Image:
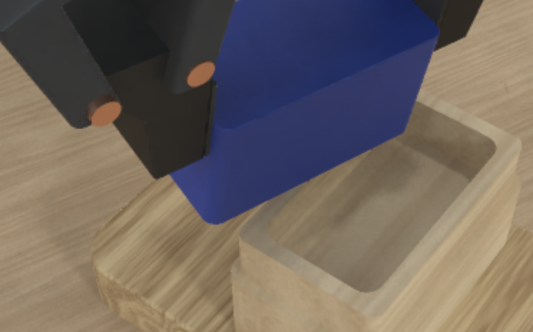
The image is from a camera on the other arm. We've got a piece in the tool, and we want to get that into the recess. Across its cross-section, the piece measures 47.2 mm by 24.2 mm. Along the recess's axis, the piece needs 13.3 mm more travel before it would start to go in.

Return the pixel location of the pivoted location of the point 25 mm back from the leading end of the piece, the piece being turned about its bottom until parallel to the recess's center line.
[278, 34]
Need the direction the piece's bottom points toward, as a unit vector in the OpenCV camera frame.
[-0.13, 0.57, 0.81]
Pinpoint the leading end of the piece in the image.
[279, 133]
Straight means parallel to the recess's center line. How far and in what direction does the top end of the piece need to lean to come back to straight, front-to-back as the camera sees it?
4° away from the camera
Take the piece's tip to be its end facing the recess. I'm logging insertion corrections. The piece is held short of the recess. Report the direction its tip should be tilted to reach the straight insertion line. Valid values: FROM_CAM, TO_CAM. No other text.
TO_CAM
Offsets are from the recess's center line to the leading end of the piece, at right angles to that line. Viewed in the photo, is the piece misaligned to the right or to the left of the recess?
Left
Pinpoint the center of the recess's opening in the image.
[385, 186]
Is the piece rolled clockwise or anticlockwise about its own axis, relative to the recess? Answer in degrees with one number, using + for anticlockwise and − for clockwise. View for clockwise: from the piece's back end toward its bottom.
-18
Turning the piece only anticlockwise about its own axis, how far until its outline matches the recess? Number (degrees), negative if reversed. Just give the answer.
+18
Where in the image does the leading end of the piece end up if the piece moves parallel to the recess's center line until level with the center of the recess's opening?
[279, 179]
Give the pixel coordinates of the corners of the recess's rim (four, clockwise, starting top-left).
[397, 91], [502, 144], [371, 299], [259, 232]
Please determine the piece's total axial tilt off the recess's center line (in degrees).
9°
